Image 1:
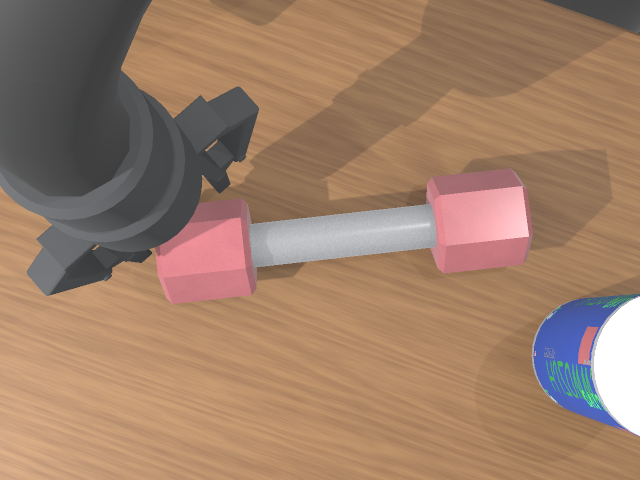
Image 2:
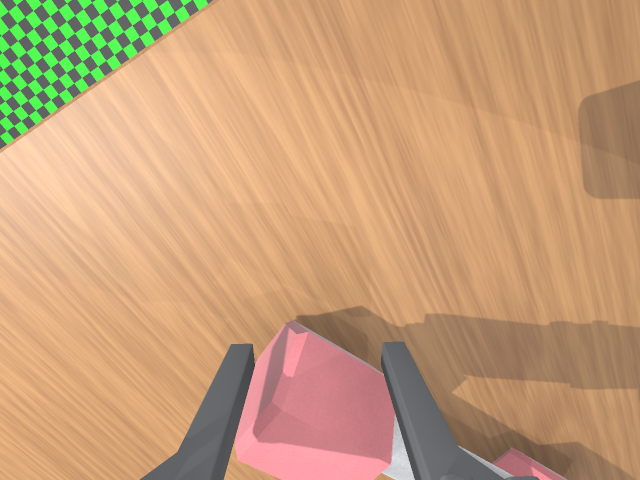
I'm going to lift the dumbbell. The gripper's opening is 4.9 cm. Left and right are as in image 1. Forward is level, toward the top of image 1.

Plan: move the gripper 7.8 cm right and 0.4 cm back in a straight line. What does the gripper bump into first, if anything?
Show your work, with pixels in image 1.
Path of the gripper's tip: (179, 216) to (321, 222)
Height above the table: 2.4 cm to 2.4 cm
After 0.6 cm, a finger hits the dumbbell at (155, 250).
Answer: The dumbbell
